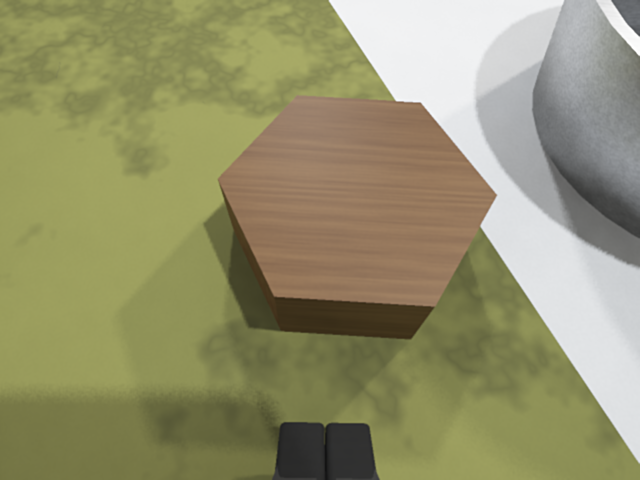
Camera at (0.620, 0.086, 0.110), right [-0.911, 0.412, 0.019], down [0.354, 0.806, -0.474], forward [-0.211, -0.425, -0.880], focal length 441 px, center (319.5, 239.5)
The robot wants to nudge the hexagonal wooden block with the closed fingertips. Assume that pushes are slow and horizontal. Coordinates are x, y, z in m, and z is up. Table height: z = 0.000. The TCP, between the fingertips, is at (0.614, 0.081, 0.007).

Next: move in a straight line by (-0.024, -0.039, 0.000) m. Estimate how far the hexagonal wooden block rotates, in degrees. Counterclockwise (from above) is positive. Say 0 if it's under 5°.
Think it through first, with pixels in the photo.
The push goes from (324, 438) to (346, 250).
In the photo, it goes mostly up.
The center of mass is at (352, 214). Projected to the push's height, it's at (351, 224).
The push's line passes through the center of mass.
Pushing up, through the center of mass, slides it with almost no turn.
Answer: 0

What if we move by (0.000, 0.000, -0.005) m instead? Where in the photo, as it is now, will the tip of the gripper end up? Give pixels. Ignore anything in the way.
(323, 440)
